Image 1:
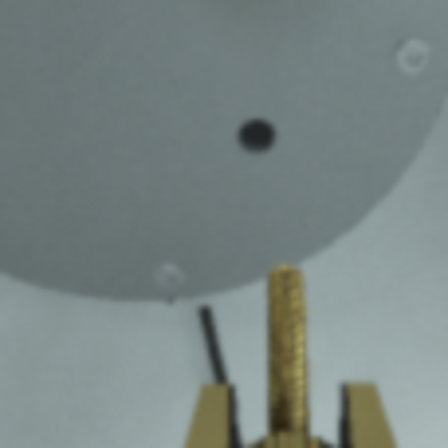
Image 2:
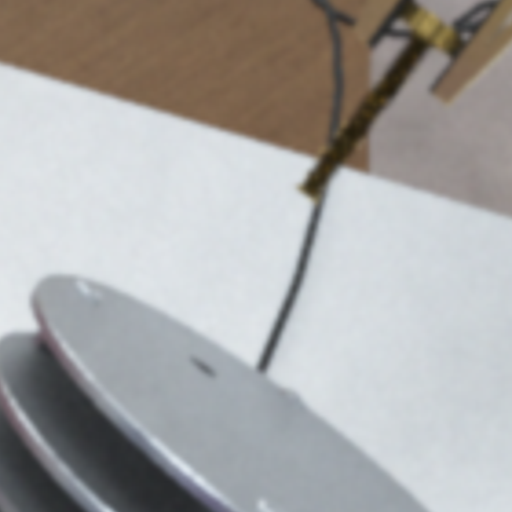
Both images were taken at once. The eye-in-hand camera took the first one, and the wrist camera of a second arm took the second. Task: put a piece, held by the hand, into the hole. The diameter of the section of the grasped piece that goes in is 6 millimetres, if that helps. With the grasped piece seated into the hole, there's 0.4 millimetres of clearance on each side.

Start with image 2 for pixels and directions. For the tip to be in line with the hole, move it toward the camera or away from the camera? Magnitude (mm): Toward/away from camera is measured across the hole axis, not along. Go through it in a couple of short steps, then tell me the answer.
Image 2: tip at (305, 195), hole at (203, 367)
Image 1: tip at (285, 279), hole at (257, 136)
Let g be the gap along the axis, d the offset away from image 2's camera, and s the offset to the right in image 2
s ≈ -4.2 mm
In image 2 it looks 38.9 mm out along the axis: 0.98 g + 0.19 d = 38.9
In image 1 it looks 20.7 mm out along the axis: 0.55 g + 0.83 d + 0.07 s = 20.7
Solving: g = 39.9 mm, d = -1.2 mm
Answer: away, 1.2 mm
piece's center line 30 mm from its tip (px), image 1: (288, 427)
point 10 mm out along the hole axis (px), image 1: (257, 170)
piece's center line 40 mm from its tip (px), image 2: (435, 24)
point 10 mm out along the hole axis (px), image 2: (232, 328)
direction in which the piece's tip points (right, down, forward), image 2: [-0.58, 0.77, 0.28]
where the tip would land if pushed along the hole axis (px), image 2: (186, 356)
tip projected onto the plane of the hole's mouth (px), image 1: (280, 128)
